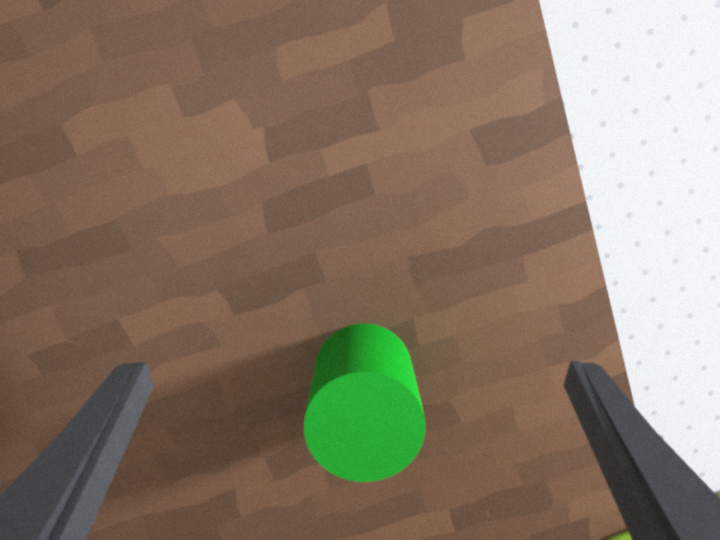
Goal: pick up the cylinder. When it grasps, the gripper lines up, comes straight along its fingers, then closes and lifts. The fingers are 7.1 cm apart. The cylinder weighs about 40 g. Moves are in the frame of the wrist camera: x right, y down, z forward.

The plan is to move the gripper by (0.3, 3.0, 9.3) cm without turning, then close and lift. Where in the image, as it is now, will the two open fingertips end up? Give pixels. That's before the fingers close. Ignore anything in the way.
(265, 406) and (469, 406)

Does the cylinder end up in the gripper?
Yes.

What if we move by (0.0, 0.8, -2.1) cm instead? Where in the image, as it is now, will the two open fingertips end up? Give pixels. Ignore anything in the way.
(87, 465) and (628, 464)

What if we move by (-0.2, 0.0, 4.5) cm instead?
(211, 338) and (488, 338)

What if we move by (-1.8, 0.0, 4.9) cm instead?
(155, 336) and (424, 336)
